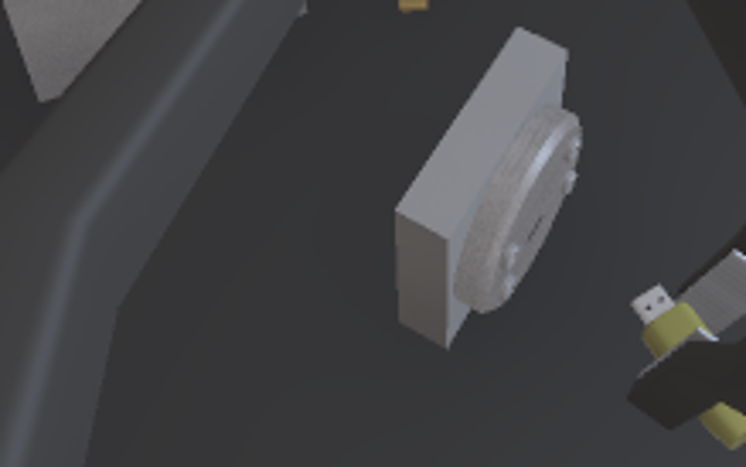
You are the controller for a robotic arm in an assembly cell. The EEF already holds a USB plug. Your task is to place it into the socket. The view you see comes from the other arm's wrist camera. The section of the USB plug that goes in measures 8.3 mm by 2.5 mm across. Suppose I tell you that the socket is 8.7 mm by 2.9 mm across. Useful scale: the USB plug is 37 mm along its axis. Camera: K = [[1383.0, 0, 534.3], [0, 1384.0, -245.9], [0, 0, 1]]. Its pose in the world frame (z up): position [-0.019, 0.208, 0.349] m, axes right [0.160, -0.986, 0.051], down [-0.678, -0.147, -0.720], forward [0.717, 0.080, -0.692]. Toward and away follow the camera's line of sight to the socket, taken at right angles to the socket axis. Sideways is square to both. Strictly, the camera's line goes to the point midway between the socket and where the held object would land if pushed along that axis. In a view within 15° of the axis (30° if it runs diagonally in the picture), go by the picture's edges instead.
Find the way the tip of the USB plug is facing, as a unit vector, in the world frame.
[0.74, 0.67, -0.04]
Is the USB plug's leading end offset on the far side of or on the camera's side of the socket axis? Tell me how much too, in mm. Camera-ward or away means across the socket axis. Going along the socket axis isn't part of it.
Unclear from this view: probably between 15.0 mm to the camera's side and 4.0 mm to the far side. A closer look or another angle would help.
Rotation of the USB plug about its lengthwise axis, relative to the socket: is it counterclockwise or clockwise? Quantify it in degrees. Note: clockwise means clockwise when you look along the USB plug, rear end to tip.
Unclear from this view: somewhere between 36.0 degrees clockwise and 7.0 degrees counterclockwise. I'd look again from closer, or from another side.
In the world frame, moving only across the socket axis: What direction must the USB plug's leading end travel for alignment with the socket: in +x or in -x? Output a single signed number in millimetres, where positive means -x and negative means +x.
-1.1
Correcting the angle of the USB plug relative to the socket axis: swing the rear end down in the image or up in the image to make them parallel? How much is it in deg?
24.2 degrees up
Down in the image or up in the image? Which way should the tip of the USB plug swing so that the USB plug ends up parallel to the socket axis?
down
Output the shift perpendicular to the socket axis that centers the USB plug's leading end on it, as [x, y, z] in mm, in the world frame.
[1.1, -0.4, 0.0]
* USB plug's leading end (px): (645, 294)
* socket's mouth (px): (534, 229)
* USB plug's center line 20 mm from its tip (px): (699, 367)
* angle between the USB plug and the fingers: 74.3 degrees
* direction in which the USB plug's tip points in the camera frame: [-0.55, -0.57, 0.61]
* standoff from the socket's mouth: 29.7 mm
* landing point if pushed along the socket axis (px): (532, 233)
